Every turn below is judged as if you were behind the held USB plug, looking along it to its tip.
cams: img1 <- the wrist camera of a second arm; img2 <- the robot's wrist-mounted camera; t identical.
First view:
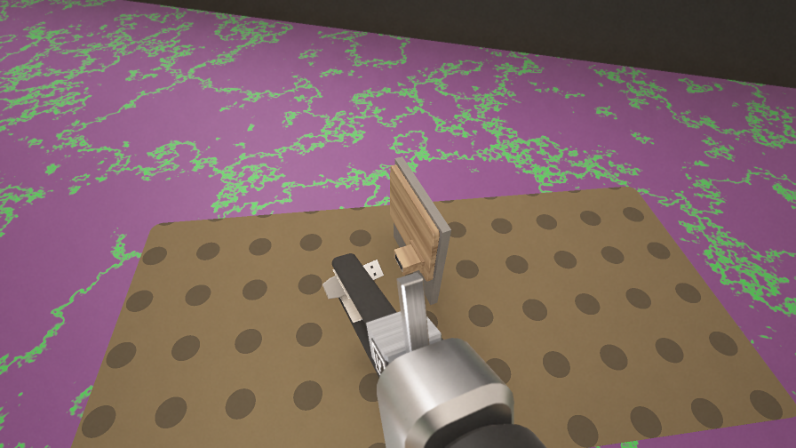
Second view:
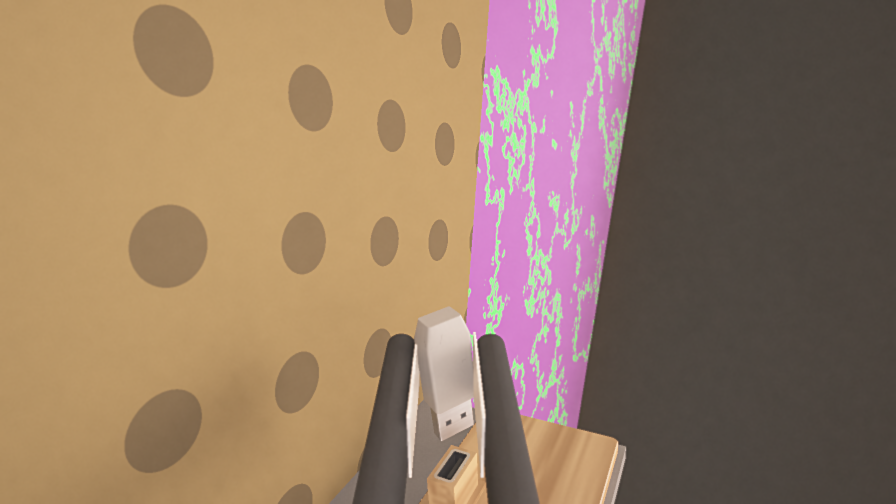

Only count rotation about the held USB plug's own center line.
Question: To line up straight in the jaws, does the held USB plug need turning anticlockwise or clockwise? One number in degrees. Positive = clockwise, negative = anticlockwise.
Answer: 30

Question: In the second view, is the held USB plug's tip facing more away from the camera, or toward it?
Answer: away
